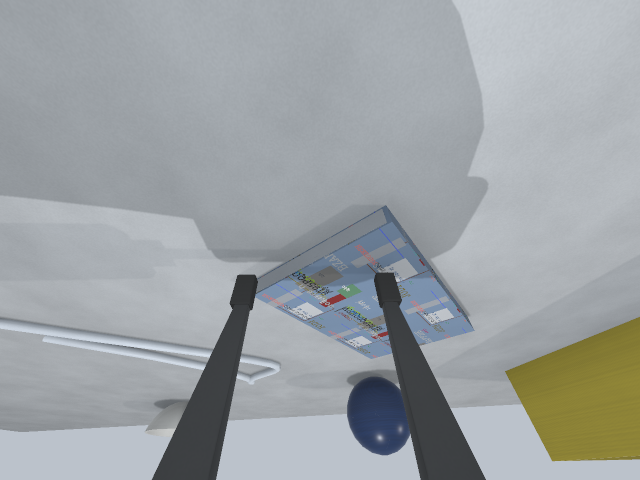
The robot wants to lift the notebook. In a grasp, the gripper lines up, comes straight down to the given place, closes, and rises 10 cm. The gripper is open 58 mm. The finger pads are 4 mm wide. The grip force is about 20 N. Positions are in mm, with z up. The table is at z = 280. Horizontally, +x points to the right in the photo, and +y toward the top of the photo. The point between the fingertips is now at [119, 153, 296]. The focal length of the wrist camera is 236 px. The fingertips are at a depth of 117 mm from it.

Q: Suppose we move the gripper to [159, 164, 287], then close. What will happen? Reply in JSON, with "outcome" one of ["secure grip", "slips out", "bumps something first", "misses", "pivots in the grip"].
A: {"outcome": "bumps something first"}

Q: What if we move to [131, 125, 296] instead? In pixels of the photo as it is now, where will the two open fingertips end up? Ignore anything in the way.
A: [287, 306] and [387, 305]

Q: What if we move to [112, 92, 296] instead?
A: [263, 332] and [349, 330]

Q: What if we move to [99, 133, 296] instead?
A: [227, 300] and [332, 298]
